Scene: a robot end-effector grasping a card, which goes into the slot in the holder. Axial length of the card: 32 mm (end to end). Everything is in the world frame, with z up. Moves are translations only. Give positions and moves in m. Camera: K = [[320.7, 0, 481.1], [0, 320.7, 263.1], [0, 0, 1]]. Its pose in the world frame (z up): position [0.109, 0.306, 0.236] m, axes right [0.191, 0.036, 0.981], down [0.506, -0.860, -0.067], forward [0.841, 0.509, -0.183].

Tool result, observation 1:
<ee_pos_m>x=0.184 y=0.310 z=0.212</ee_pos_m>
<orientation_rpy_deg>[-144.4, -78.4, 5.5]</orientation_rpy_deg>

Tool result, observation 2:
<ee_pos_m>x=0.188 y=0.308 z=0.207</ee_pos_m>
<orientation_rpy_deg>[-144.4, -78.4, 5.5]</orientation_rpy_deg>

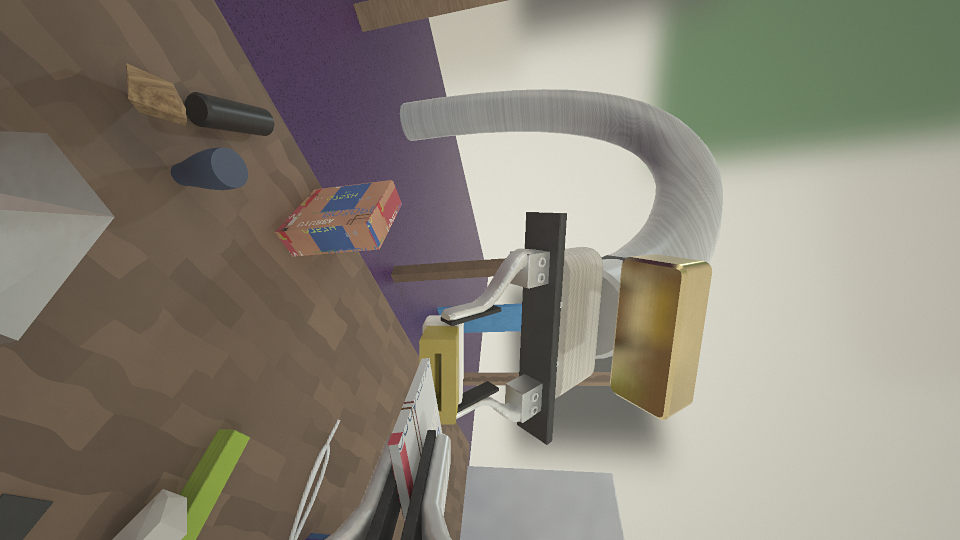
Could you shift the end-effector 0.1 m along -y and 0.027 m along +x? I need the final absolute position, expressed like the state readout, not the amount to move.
x=0.215 y=0.208 z=0.207
